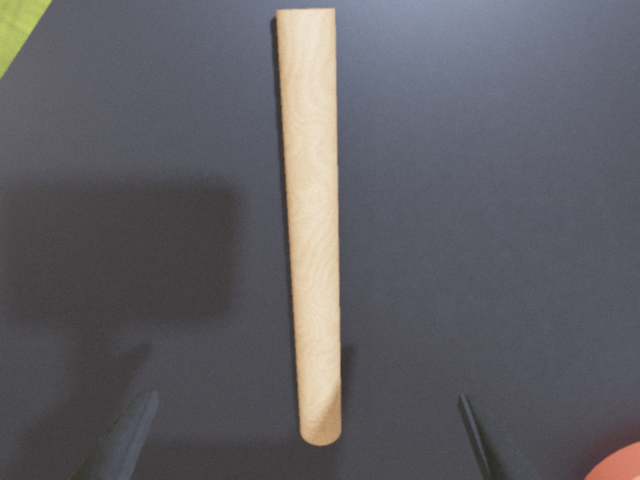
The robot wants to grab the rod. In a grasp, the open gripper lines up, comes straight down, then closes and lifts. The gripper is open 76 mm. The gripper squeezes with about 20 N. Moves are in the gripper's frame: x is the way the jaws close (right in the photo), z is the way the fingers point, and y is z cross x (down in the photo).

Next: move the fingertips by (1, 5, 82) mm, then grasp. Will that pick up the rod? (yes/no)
no

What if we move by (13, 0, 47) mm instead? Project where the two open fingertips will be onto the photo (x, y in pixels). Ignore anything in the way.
(236, 298) and (461, 301)

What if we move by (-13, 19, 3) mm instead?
(120, 441) and (398, 443)
